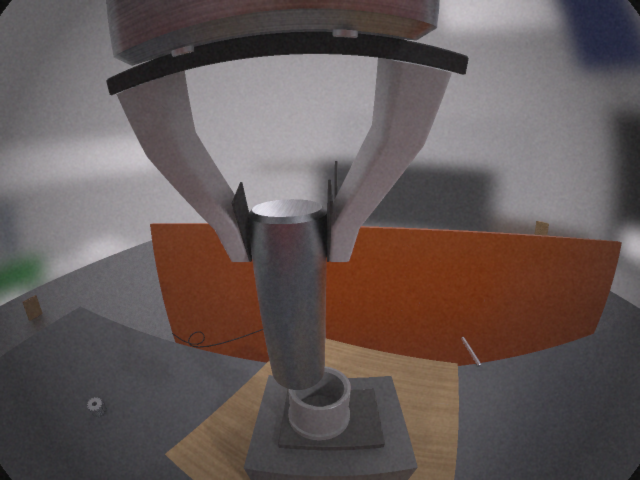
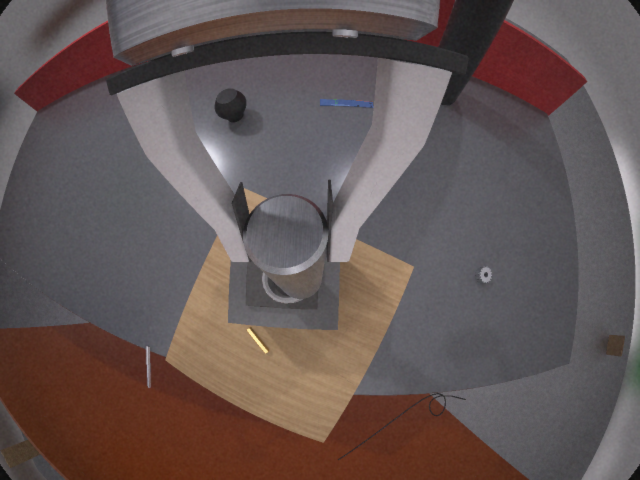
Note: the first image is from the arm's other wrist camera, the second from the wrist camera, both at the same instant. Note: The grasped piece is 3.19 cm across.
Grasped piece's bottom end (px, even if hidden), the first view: [298, 370]
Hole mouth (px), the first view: [319, 385]
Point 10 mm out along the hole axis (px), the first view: [319, 375]
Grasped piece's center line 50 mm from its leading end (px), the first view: [292, 308]
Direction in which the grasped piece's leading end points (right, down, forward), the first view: [0.00, 0.93, 0.38]
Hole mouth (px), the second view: [286, 278]
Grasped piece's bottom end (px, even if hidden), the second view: [300, 278]
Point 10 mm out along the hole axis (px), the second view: [284, 278]
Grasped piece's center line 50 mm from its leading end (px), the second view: [295, 262]
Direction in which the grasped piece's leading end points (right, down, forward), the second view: [-0.02, 0.32, 0.95]
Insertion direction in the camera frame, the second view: [-0.01, 0.18, 0.98]
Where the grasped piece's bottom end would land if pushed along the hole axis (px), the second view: [301, 278]
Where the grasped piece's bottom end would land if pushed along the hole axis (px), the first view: [299, 385]
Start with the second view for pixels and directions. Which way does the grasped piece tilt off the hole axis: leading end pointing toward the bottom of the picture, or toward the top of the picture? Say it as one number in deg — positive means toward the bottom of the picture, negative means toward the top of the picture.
+9
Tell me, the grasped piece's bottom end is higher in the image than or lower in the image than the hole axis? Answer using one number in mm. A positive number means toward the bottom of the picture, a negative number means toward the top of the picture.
-0.2
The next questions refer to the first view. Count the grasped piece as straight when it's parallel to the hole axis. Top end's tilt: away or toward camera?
toward
